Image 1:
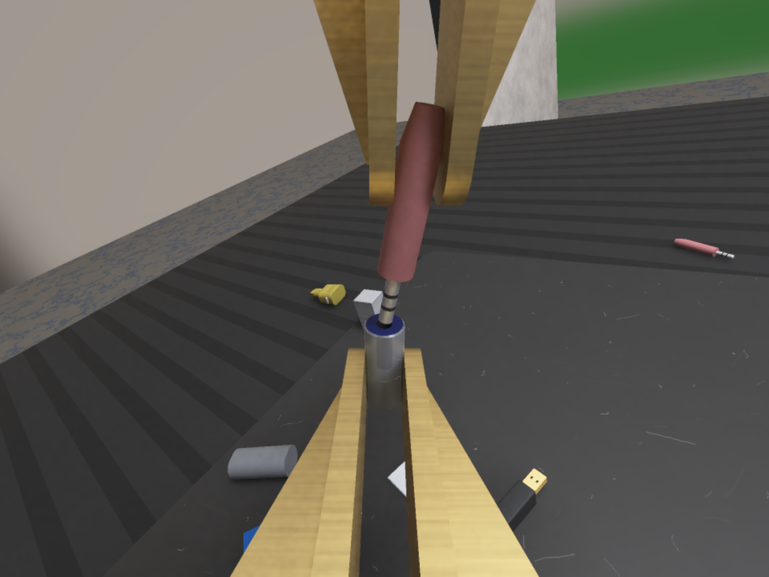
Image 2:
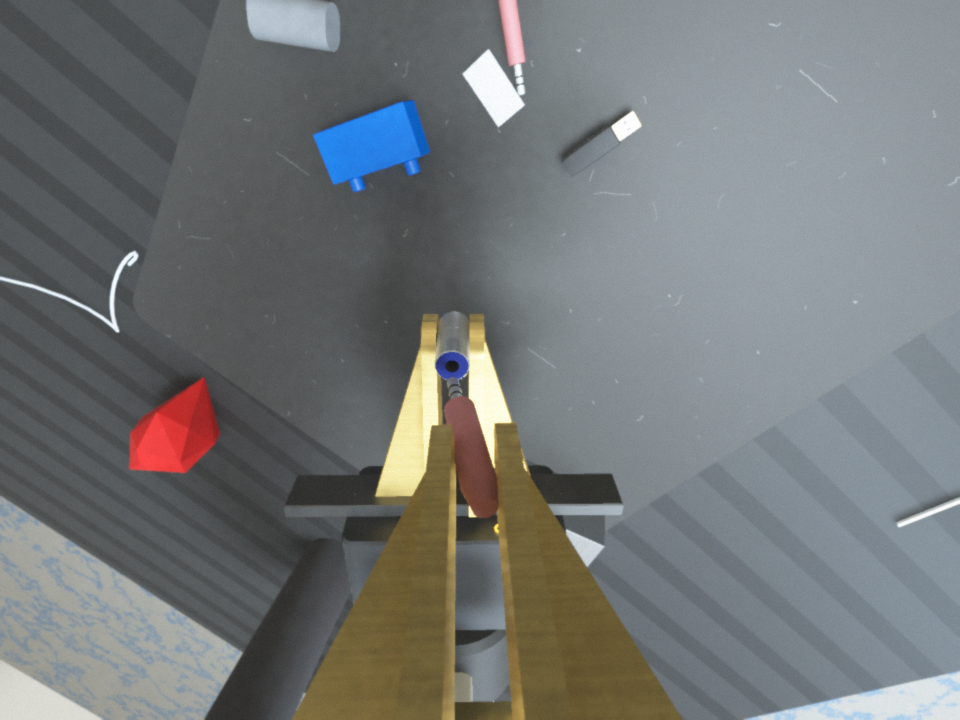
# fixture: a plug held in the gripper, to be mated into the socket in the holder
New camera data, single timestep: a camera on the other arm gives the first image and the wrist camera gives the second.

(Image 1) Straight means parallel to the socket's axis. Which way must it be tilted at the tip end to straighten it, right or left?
right
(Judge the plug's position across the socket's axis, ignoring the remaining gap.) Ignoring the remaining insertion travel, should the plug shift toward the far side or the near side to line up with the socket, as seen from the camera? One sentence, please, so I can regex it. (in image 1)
It should shift toward the far side.
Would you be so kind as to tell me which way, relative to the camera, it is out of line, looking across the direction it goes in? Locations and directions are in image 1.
Toward the camera
